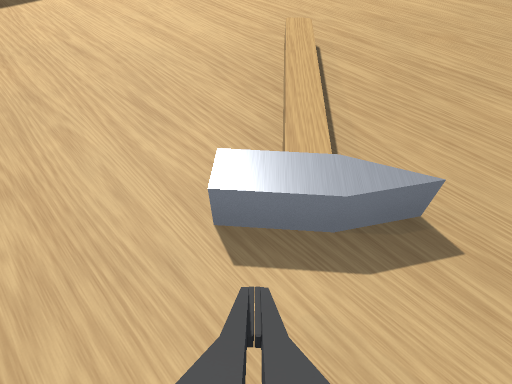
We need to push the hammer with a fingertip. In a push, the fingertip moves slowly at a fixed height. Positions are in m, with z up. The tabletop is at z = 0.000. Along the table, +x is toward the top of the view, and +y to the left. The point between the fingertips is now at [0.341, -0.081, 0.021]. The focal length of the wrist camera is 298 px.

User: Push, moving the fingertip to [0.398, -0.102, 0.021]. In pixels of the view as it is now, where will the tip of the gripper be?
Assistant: [298, 178]

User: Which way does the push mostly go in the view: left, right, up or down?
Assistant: up

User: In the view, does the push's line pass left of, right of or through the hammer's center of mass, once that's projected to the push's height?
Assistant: Through it

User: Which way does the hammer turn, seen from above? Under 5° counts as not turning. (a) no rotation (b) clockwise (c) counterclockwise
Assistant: a
